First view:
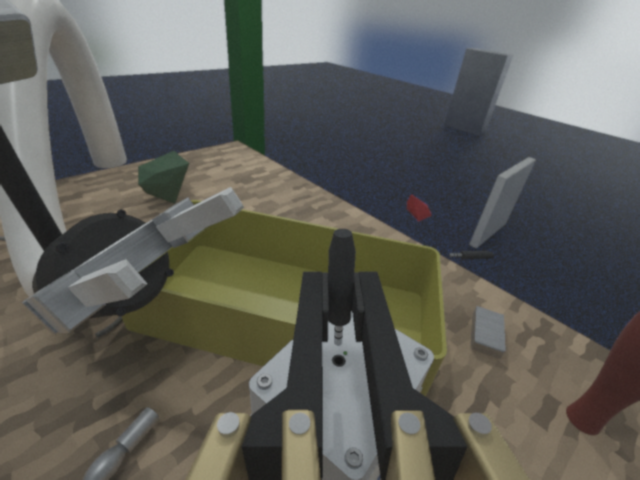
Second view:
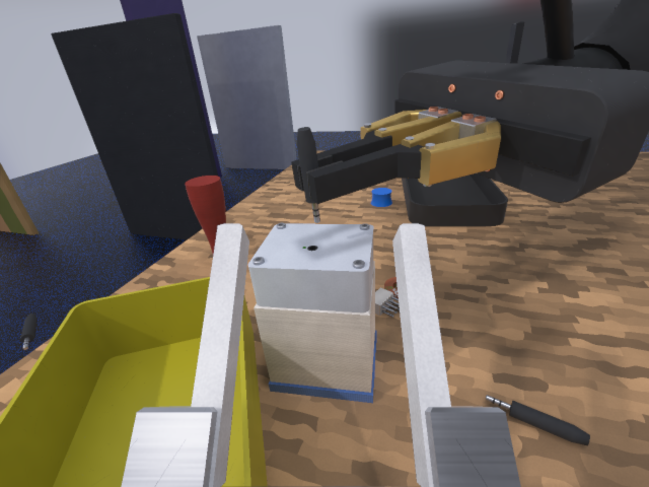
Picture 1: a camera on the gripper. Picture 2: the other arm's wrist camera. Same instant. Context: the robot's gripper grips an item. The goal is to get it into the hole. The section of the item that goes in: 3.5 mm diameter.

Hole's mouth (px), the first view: (338, 360)
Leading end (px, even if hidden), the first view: (338, 343)
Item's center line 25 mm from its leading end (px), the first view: (340, 295)
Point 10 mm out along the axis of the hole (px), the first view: (341, 346)
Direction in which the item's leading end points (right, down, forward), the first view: [-0.01, 0.86, 0.51]
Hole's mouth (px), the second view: (312, 248)
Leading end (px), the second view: (317, 221)
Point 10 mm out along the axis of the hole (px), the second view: (311, 232)
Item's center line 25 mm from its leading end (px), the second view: (311, 180)
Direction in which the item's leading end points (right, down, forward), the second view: [0.12, 0.82, 0.57]
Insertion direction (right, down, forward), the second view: [0.08, 0.87, 0.48]
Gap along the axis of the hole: 16.7 mm
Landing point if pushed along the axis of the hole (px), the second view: (320, 247)
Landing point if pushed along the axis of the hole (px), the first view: (333, 367)
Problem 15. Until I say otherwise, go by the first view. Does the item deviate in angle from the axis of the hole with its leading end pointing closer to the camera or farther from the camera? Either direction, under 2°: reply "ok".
Closer
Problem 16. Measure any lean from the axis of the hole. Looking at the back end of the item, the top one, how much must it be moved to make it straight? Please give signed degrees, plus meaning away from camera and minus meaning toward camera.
-4°
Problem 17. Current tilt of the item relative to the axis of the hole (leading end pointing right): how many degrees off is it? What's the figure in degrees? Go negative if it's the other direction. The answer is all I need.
5
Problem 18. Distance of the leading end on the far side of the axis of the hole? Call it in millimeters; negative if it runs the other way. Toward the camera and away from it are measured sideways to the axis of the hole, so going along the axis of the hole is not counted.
-4.0
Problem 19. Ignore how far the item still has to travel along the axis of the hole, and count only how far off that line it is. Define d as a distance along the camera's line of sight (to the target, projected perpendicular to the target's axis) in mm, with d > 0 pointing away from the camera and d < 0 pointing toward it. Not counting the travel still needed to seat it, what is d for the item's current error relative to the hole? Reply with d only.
-4.0
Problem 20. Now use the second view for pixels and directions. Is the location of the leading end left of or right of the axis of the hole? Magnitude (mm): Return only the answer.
4.2 mm right
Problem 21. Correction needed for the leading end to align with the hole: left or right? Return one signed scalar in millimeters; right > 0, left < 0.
-4.2
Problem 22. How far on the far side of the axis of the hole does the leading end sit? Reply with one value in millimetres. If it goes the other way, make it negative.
-0.6
